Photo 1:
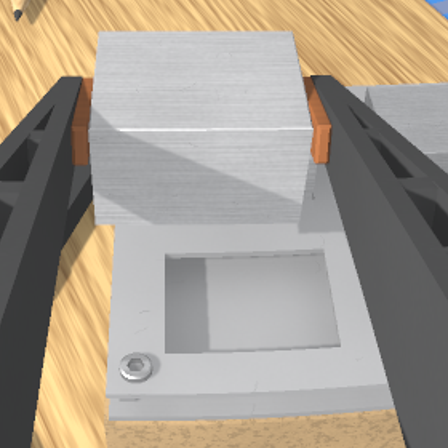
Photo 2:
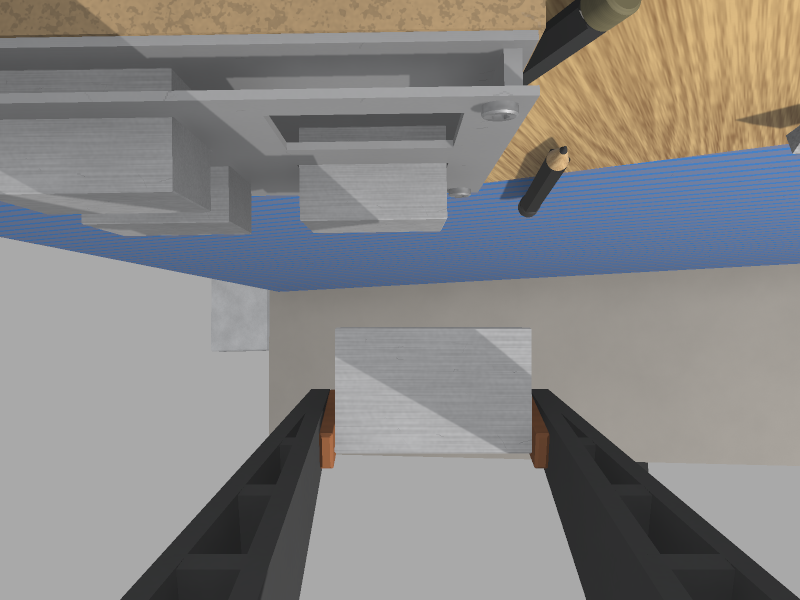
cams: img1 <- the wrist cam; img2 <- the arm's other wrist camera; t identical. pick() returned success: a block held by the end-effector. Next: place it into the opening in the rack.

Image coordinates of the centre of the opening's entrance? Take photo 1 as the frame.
(249, 299)

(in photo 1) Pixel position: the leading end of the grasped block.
(195, 171)

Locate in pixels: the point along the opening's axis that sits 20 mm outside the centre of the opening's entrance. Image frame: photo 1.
(254, 234)

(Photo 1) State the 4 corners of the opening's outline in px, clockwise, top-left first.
(164, 253), (323, 248), (341, 347), (165, 353)

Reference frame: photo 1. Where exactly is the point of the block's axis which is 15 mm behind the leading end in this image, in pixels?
(197, 106)

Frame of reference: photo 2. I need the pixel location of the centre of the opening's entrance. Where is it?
(367, 133)

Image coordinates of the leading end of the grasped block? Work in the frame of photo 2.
(430, 327)

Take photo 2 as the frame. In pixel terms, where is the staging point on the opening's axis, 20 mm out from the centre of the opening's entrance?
(368, 240)

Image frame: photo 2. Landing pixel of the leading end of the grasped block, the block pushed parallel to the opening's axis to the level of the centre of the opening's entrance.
(427, 132)

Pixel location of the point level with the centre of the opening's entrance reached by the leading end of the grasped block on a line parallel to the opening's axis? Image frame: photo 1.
(193, 299)

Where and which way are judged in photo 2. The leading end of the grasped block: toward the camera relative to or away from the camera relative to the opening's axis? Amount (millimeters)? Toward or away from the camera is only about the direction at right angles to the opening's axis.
Away, 0.4 mm

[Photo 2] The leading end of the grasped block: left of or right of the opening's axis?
Right

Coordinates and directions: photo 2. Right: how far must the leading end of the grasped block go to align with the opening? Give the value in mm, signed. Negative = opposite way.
-11.2

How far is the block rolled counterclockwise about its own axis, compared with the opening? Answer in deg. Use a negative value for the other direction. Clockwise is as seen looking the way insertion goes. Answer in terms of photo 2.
0

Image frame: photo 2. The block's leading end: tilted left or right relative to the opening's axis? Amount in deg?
Right, 1°
